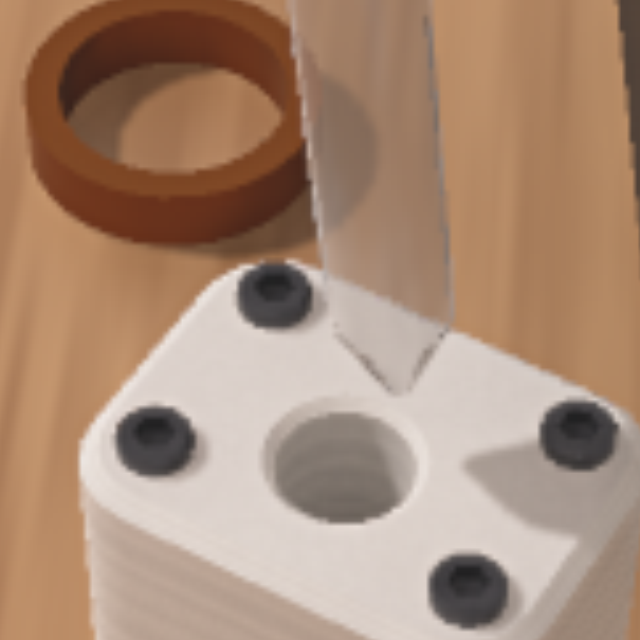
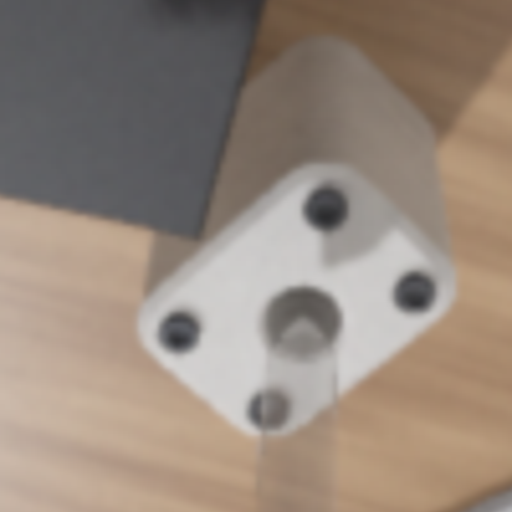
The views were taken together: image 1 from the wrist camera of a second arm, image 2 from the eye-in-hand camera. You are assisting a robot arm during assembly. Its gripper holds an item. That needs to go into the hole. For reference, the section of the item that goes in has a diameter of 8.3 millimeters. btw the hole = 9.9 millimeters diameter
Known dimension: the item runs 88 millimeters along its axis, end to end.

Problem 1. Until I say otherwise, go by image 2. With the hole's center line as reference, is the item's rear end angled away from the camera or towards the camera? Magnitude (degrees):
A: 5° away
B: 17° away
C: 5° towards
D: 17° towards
A
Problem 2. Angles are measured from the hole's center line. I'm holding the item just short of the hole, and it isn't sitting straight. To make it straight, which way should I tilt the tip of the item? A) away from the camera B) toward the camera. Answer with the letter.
A
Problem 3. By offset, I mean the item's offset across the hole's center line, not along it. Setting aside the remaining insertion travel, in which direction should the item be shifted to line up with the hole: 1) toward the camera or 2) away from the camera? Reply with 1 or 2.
2
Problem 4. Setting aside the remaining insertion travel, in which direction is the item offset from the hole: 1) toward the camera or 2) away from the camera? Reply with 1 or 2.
1
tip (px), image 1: (399, 384)
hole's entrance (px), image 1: (345, 459)
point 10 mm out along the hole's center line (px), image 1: (347, 364)
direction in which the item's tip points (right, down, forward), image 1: [0.03, 0.60, 0.80]
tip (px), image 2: (302, 325)
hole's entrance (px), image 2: (303, 323)
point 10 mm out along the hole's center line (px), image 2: (303, 366)
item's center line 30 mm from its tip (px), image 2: (295, 490)
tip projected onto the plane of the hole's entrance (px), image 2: (302, 297)
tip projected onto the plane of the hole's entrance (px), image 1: (396, 448)
